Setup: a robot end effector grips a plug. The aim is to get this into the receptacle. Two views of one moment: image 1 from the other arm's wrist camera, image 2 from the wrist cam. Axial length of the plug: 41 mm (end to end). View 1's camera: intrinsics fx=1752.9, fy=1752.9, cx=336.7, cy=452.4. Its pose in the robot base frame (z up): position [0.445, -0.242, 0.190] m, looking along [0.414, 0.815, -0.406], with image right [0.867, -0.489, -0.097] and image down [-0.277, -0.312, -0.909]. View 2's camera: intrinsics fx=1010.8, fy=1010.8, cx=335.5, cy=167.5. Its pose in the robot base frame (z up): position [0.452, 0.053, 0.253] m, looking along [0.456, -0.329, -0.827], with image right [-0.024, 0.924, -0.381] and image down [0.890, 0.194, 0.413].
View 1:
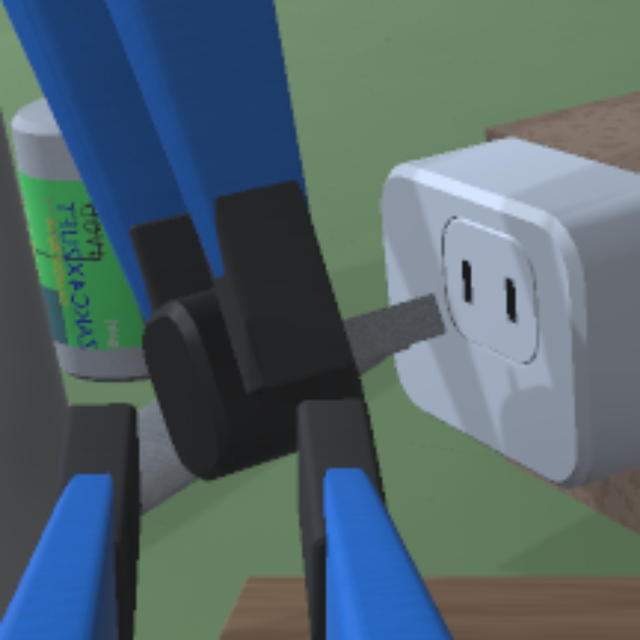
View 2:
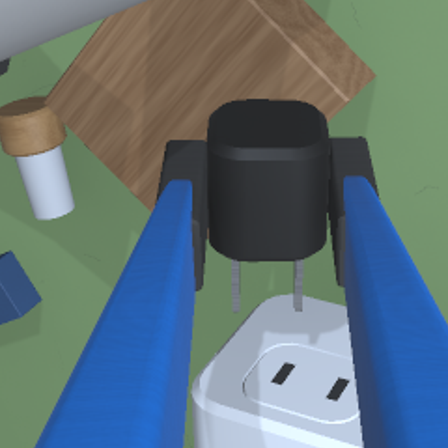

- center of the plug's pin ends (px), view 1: [421, 321]
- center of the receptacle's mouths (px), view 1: [488, 291]
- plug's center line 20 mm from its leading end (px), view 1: [307, 356]
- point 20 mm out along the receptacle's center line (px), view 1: [383, 321]
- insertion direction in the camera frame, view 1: [0.87, -0.28, 0.41]
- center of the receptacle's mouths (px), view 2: [310, 381]
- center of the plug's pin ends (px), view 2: [267, 304]
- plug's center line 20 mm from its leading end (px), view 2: [267, 219]
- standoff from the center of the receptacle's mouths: 18.5 mm
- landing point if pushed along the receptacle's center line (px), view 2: [267, 375]
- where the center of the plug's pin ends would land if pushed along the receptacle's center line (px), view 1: [520, 292]
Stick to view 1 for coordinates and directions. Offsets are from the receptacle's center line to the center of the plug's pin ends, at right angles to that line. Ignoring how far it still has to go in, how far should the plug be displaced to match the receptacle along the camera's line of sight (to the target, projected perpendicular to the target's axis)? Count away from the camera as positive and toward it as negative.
+9.2 mm
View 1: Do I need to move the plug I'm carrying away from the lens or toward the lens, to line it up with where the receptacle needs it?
I need to move it away from the lens.
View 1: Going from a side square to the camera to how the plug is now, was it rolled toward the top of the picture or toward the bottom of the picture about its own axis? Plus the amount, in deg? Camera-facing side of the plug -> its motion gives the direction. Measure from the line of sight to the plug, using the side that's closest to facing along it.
3° up
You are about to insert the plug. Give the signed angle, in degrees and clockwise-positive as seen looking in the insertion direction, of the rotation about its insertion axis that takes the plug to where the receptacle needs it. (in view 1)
+26°
